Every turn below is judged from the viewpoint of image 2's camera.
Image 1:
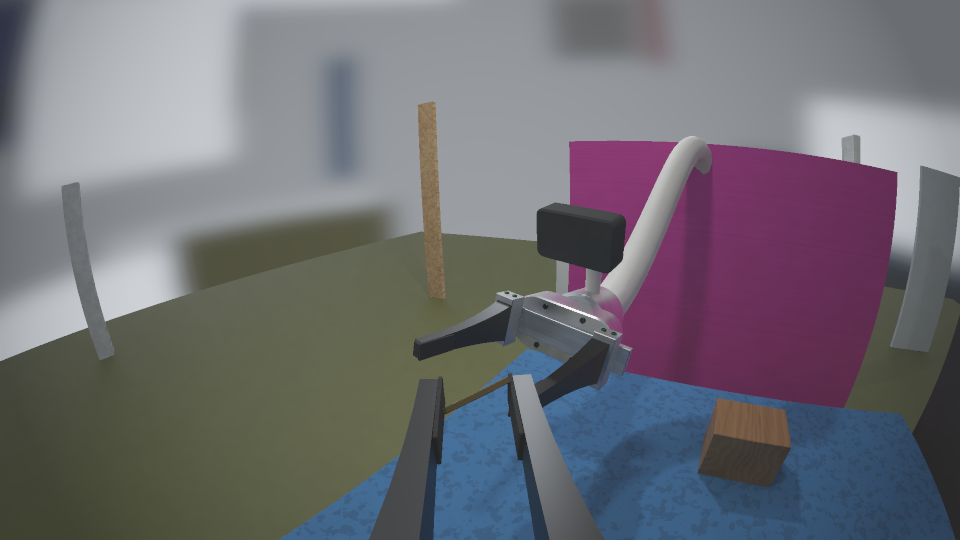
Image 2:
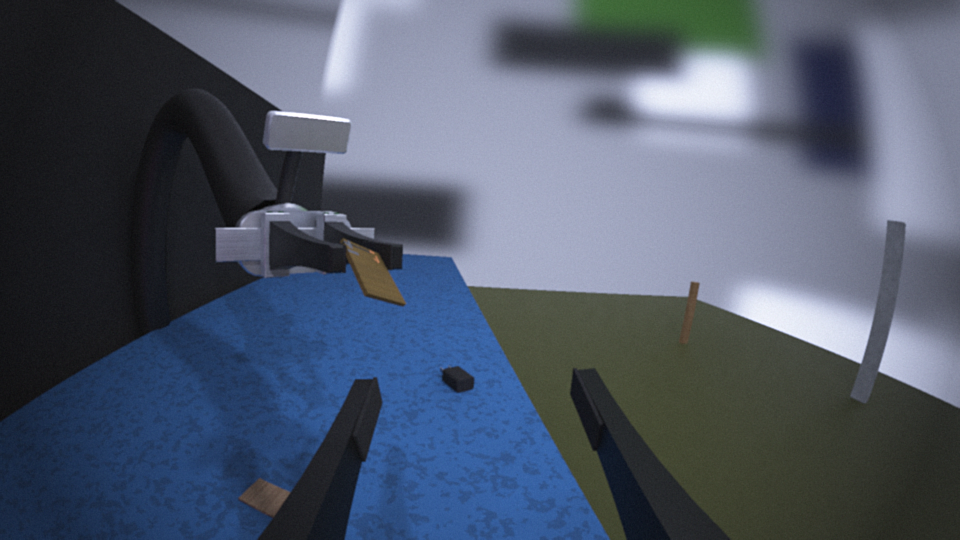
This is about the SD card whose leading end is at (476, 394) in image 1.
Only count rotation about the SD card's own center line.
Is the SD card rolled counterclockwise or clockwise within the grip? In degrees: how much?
Clockwise, 24.2°
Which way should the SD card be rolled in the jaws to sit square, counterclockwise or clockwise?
Counterclockwise
